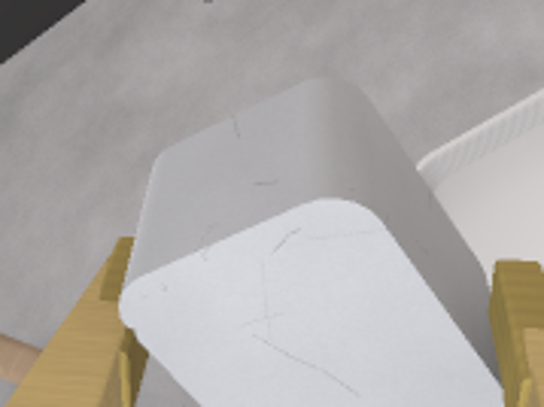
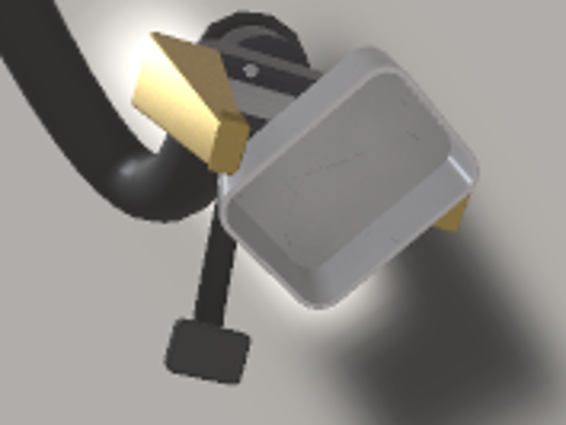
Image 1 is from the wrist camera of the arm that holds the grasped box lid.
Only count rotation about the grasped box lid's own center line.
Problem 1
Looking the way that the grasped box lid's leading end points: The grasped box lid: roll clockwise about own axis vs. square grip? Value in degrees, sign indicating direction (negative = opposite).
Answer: -31.8
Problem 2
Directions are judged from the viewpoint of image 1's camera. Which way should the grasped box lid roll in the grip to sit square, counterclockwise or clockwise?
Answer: Clockwise
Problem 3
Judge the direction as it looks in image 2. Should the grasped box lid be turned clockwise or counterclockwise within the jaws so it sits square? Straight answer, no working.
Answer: Counterclockwise
